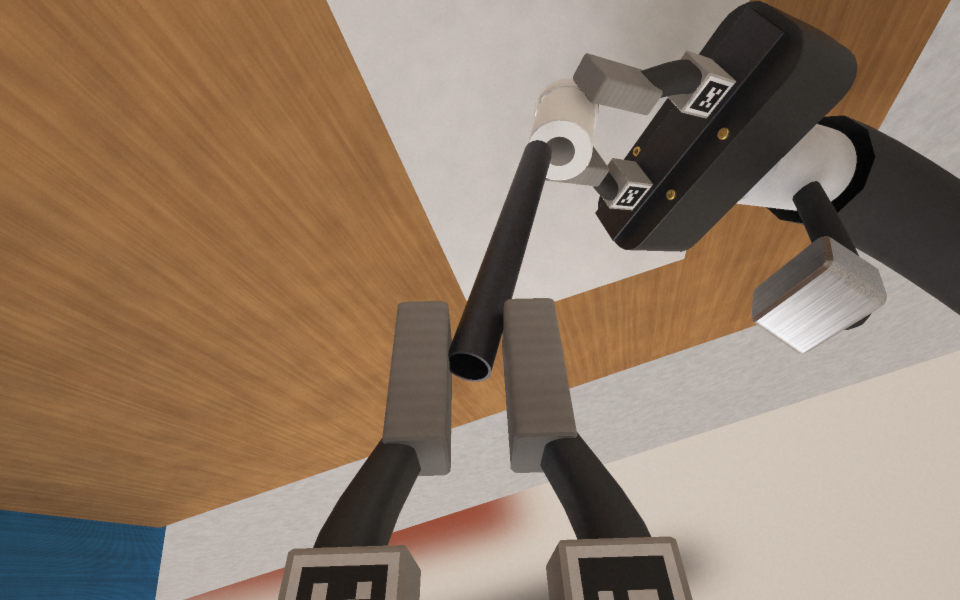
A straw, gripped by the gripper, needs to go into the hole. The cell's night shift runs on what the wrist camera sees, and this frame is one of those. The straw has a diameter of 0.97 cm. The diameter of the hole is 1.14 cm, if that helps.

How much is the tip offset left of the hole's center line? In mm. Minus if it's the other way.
7.1

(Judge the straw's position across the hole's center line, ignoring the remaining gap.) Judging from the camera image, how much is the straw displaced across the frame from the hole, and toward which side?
7.1 mm toward the left

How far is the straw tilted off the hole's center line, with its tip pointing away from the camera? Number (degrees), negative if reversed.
-0.7

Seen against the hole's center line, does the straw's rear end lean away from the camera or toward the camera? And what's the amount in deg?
away, 0.7°

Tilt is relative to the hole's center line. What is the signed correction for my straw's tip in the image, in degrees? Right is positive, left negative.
-2.1°

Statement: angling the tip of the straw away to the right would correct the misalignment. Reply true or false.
false

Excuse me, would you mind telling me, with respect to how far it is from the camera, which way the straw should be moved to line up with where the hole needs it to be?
Farther from the camera
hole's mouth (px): (559, 151)
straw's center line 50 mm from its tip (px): (508, 242)
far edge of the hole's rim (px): (555, 165)
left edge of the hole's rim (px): (543, 149)
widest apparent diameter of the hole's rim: 32 px
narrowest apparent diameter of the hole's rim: 29 px
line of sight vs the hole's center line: 26.2°
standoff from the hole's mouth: 12.2 mm
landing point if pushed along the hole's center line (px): (541, 138)
